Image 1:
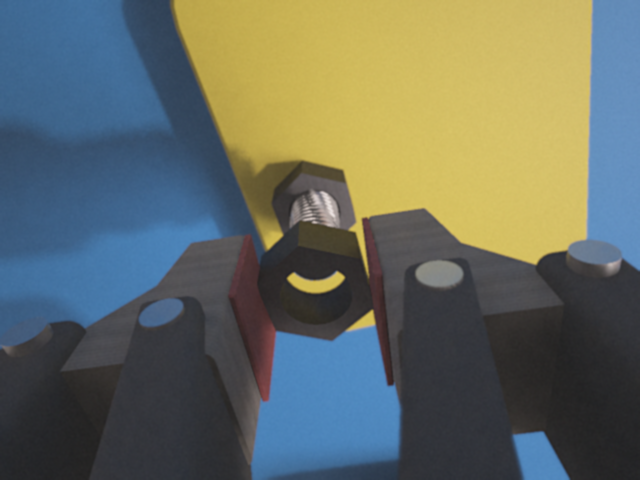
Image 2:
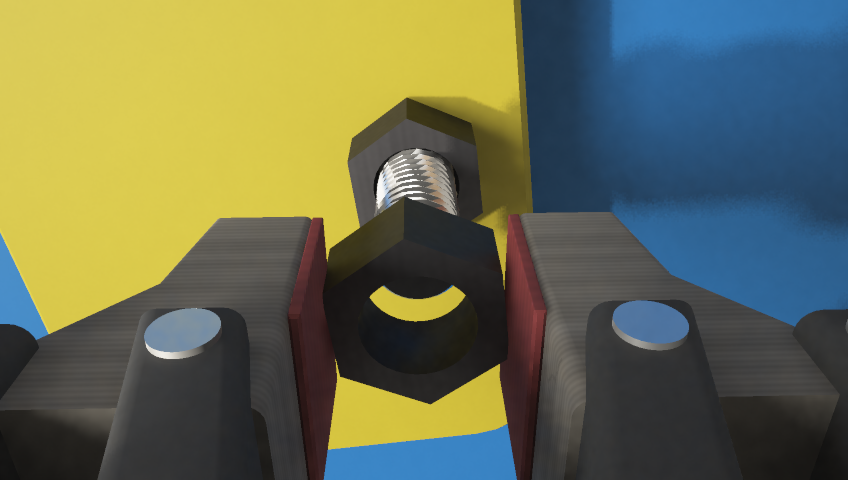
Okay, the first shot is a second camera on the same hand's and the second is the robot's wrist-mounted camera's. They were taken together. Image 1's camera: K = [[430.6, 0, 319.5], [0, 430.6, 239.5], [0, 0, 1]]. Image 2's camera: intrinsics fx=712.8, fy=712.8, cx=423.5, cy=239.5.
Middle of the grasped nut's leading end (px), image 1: [315, 266]
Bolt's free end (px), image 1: [315, 259]
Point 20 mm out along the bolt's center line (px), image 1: [316, 338]
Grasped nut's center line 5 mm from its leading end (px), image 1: [316, 283]
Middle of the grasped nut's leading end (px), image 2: [417, 277]
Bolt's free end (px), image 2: [417, 262]
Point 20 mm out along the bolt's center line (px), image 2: [420, 392]
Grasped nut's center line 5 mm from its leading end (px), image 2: [417, 305]
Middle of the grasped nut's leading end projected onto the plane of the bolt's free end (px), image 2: [416, 264]
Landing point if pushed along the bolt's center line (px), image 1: [315, 258]

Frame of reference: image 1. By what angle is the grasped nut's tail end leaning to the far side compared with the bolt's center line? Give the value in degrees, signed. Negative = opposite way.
0

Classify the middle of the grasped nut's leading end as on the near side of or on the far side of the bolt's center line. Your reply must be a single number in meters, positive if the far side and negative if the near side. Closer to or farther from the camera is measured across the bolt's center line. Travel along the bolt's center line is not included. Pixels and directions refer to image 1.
-0.0002

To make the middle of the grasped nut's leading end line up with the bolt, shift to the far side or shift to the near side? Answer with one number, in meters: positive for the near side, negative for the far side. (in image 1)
-0.0002

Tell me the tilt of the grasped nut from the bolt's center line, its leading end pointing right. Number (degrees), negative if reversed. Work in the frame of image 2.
0
